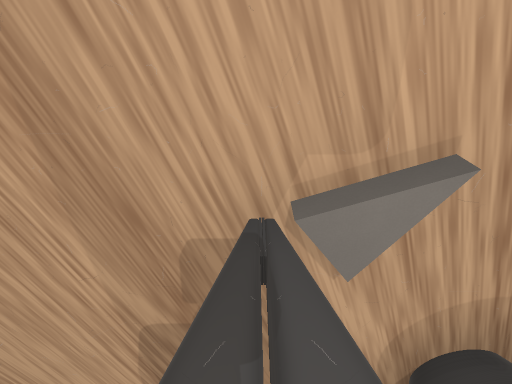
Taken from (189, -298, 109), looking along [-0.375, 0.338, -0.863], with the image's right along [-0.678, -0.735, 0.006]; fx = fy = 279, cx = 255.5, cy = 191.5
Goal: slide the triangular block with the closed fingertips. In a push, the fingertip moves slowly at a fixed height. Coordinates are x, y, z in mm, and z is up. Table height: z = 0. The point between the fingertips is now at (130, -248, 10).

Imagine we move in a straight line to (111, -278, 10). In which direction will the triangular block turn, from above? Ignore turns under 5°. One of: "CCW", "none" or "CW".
CW
